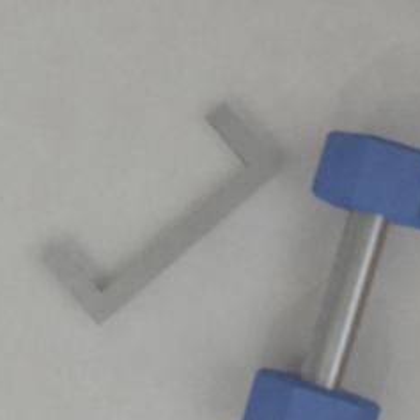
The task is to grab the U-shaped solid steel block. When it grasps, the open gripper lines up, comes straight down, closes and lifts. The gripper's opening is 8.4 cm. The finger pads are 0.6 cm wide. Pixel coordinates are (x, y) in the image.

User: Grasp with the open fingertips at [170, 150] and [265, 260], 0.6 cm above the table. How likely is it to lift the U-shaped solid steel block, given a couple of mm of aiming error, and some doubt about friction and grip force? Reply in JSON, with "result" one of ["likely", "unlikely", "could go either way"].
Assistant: {"result": "likely"}
